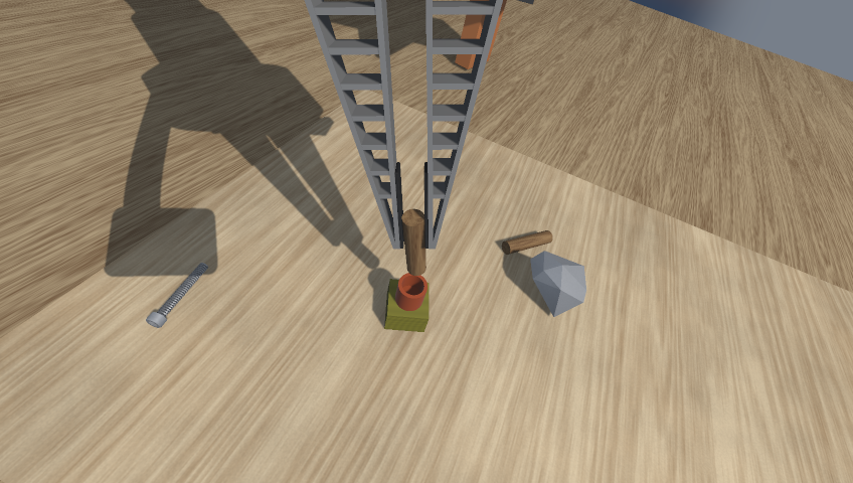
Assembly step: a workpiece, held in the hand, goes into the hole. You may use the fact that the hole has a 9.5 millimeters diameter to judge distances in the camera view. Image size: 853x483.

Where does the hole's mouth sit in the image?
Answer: (413, 285)

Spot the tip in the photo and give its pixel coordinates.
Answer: (416, 267)

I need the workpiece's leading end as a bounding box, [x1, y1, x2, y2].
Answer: [407, 259, 426, 275]

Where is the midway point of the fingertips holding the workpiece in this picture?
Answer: (414, 242)

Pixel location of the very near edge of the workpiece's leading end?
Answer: (414, 275)

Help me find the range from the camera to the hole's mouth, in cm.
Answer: 15.9 cm

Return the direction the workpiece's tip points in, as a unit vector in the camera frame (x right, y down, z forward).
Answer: [0.00, 0.60, 0.80]

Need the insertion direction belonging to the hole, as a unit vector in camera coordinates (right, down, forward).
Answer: [-0.19, 0.59, 0.78]

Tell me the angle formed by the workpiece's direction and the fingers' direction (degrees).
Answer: 15 deg

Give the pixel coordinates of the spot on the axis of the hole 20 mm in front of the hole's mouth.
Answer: (421, 258)

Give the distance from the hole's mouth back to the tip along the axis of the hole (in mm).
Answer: 9 mm

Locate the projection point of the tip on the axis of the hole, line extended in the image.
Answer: (416, 274)

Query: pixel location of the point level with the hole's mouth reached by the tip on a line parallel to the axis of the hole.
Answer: (413, 278)

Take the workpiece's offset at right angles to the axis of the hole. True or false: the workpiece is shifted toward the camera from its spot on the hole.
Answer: False

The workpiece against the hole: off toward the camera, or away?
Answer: away

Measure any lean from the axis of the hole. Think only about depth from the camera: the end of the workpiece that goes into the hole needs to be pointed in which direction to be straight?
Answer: Toward the camera

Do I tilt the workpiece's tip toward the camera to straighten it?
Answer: Yes.

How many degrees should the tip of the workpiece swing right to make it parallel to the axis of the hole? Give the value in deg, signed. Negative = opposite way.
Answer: -11

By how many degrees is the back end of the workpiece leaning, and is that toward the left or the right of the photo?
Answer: 11°, toward the left.
